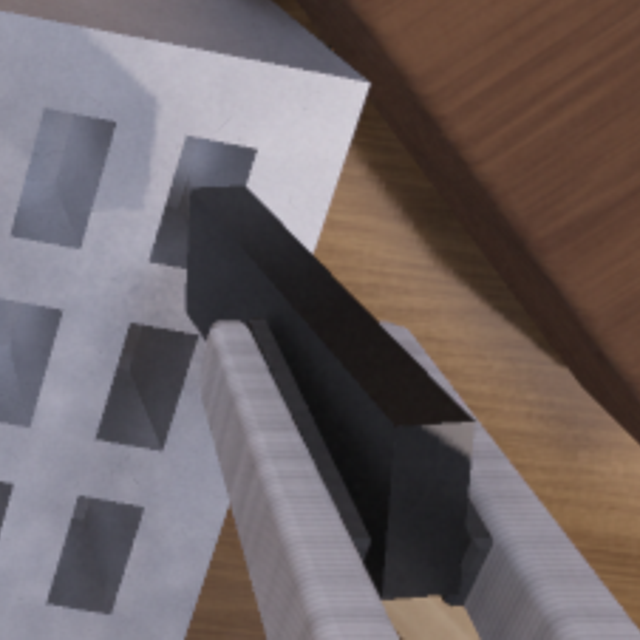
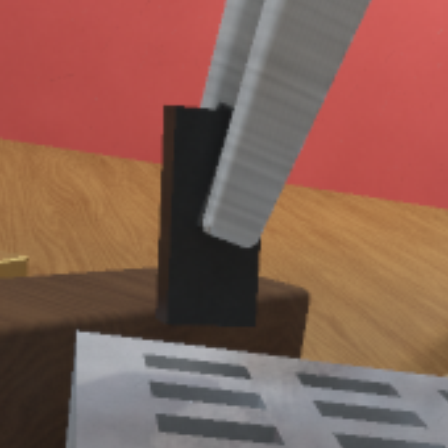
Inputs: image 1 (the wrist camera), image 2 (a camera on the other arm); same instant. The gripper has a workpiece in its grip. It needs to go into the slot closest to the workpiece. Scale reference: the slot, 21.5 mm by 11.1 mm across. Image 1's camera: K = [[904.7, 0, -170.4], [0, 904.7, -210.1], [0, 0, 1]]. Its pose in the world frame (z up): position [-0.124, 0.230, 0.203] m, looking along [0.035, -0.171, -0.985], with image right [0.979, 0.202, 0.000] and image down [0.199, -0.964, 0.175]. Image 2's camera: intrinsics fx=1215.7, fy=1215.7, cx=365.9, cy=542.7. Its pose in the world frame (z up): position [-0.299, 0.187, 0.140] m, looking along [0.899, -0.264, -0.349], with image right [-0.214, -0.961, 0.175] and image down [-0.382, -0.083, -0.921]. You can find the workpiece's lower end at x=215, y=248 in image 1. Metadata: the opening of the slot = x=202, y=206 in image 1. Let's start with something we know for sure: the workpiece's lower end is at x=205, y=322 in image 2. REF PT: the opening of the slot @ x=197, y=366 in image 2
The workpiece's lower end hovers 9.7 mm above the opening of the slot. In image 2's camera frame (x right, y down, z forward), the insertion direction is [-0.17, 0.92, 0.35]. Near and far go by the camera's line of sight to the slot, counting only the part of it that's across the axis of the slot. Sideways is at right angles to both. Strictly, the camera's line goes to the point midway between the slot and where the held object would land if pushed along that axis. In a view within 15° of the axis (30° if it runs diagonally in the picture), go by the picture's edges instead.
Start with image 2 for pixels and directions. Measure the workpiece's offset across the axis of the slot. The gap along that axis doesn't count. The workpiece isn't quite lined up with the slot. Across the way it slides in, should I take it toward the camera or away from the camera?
away
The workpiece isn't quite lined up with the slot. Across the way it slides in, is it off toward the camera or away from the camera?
toward
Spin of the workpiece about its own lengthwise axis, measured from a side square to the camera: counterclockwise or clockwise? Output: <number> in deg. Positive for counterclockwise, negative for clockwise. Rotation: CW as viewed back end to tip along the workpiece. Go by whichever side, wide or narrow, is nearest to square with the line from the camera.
18
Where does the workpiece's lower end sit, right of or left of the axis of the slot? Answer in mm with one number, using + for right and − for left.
1
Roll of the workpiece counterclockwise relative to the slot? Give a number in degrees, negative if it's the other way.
12
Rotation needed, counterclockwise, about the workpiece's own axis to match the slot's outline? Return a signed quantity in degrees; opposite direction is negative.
-12
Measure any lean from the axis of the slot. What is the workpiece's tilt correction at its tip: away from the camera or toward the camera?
The tip needs 3° away from the camera.
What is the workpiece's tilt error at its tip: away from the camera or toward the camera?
The tip is off by 3° toward the camera.
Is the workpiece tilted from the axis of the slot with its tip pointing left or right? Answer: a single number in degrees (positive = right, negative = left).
5
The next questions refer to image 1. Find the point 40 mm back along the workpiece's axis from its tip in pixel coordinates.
x=423, y=506
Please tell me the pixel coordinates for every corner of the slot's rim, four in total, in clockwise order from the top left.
x=186, y=135, x=258, y=148, x=218, y=275, x=148, y=262
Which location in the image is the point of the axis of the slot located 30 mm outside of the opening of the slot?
x=305, y=366
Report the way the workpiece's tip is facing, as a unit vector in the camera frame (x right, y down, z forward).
[-0.08, -0.12, 0.99]
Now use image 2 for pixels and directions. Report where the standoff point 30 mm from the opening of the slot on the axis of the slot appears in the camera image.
x=216, y=218
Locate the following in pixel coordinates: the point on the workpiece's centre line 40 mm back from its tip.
x=216, y=112
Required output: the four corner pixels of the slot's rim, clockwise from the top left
x=143, y=353, x=245, y=366, x=252, y=379, x=145, y=366
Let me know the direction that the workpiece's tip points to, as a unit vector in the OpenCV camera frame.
[-0.09, 0.95, 0.31]
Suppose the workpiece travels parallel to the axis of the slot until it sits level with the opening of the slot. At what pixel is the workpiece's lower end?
x=199, y=369
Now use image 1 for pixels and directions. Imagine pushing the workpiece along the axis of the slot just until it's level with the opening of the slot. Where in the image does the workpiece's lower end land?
x=188, y=205
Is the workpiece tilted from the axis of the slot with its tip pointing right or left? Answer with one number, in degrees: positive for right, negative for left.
-6
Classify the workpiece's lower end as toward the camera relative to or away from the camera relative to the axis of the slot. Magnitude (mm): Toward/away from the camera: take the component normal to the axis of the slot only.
Toward, 1 mm
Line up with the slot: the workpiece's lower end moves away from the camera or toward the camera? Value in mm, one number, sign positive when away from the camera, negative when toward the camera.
1
